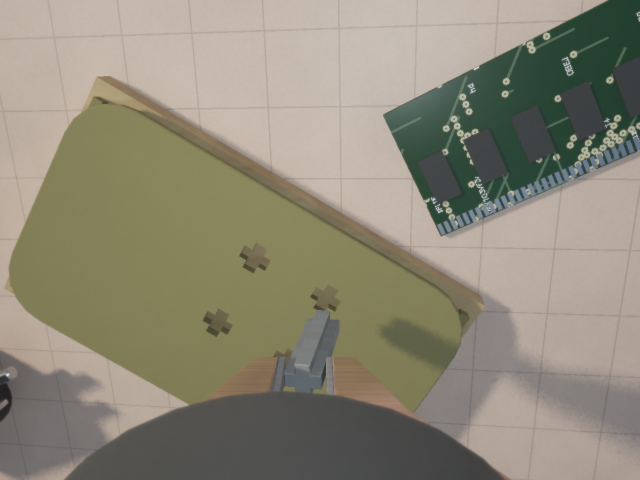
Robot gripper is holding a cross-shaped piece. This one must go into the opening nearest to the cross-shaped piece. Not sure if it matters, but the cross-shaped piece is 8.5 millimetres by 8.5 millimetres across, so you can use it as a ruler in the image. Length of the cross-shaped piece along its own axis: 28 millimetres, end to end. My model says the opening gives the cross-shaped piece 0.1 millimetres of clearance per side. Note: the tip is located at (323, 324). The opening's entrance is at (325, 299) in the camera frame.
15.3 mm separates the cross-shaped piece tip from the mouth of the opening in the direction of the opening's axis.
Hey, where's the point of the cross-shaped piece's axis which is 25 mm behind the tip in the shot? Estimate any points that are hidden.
(305, 374)
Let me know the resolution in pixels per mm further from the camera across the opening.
3.2
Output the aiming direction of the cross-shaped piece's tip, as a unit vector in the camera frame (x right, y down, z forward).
[0.18, -0.31, 0.94]
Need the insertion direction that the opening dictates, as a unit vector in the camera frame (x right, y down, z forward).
[0.09, -0.25, 0.96]
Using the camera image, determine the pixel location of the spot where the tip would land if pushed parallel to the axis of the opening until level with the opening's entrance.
(328, 303)
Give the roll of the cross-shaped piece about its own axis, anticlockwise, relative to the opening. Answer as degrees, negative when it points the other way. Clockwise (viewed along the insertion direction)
30.3
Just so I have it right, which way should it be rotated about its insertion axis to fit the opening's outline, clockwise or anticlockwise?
Clockwise
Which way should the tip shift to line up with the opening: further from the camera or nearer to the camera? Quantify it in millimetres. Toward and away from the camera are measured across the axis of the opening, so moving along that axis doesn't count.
nearer, 1 mm
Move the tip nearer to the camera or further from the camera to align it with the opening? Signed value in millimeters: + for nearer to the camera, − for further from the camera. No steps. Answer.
1
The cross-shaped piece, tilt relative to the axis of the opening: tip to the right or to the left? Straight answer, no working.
right
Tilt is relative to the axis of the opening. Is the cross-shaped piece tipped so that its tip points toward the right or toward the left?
Its tip points toward the right.
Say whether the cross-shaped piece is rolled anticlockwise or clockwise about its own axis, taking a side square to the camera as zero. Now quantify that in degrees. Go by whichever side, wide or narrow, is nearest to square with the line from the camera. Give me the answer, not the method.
anticlockwise, 18.9 deg
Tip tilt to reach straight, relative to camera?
4.6° away from the camera.
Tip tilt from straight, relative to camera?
4.6° toward the camera.
